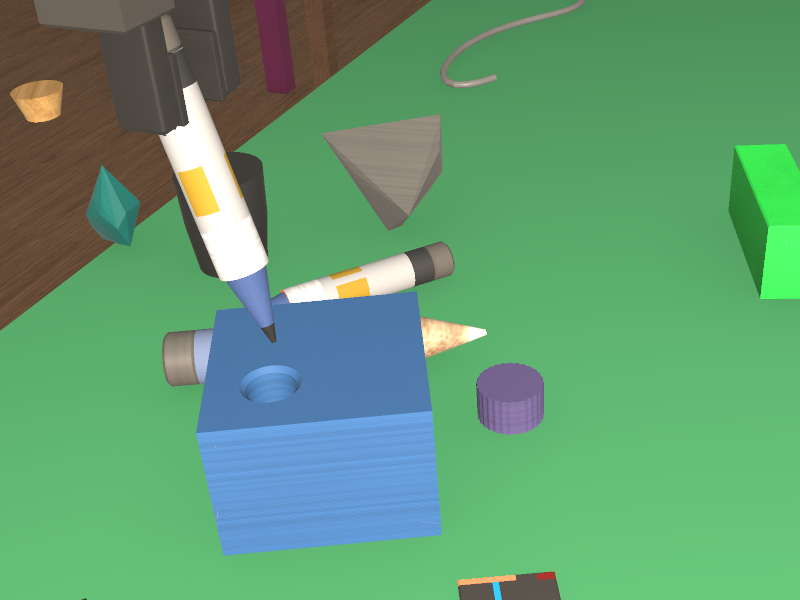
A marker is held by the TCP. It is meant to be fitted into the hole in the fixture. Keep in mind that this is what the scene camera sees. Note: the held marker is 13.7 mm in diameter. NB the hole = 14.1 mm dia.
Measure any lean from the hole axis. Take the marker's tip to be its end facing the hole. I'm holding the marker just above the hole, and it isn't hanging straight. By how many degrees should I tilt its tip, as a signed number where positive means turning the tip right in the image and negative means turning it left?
-12°
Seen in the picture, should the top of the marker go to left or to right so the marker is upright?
right
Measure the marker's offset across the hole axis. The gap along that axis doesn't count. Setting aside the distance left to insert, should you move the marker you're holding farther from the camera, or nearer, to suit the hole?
Nearer
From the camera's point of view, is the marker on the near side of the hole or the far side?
The far side.
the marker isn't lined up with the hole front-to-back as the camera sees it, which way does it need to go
forward, toward the camera
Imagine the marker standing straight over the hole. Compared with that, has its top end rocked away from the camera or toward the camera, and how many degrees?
Away from the camera, 12 degrees.
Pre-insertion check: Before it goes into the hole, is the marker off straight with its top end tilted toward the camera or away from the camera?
Its top end is tilted 12° away from the camera.
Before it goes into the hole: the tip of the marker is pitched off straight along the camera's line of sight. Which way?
Toward the lens
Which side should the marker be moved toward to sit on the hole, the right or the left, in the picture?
left
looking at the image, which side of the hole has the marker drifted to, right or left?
right
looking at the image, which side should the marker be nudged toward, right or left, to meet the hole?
left
